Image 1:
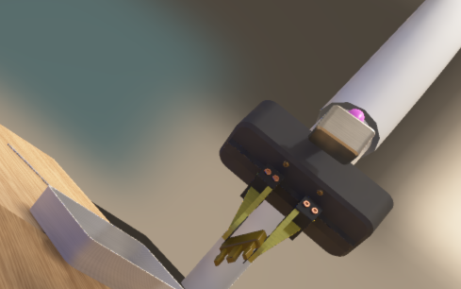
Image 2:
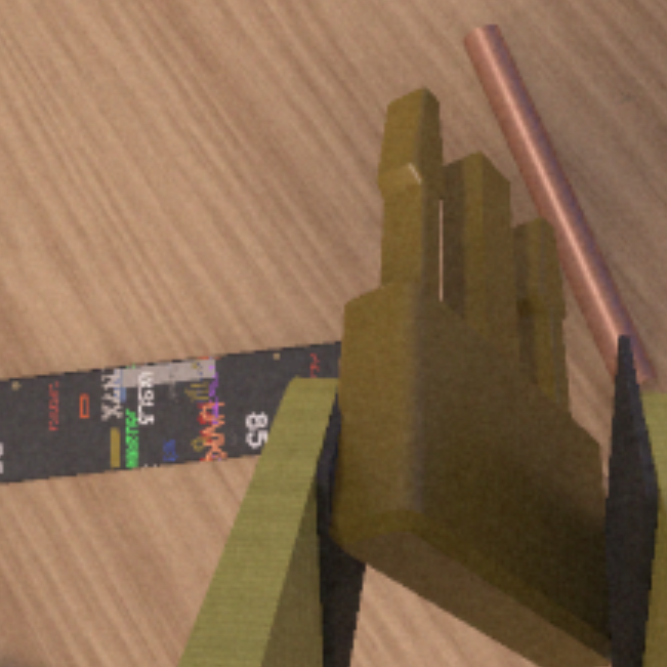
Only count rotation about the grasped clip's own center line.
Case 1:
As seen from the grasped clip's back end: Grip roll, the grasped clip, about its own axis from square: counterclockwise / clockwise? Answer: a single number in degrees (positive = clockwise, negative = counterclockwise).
-32
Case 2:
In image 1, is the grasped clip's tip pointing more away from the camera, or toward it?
Toward
